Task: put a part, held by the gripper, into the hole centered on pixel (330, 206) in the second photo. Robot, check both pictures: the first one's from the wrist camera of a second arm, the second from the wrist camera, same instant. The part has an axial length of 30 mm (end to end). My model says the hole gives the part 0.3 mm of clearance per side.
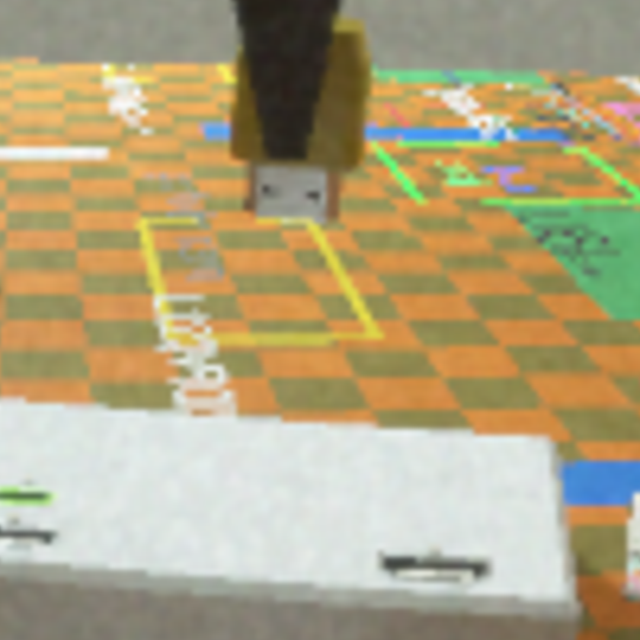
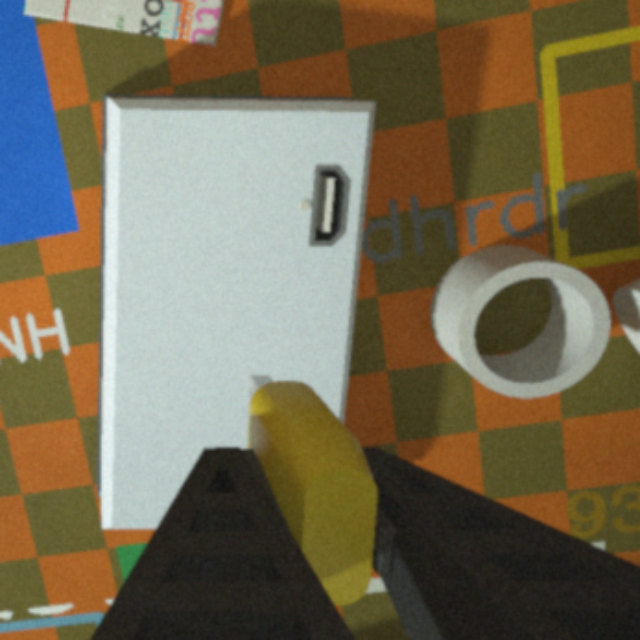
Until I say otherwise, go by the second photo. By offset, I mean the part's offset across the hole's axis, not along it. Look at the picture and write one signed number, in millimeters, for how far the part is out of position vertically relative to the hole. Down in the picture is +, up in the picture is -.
+24.4 mm
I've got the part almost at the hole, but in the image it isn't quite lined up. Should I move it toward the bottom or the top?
top
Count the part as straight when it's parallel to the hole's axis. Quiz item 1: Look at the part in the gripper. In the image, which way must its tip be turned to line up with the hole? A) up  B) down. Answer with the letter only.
A
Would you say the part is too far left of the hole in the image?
Yes
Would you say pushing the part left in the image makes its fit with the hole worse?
Yes
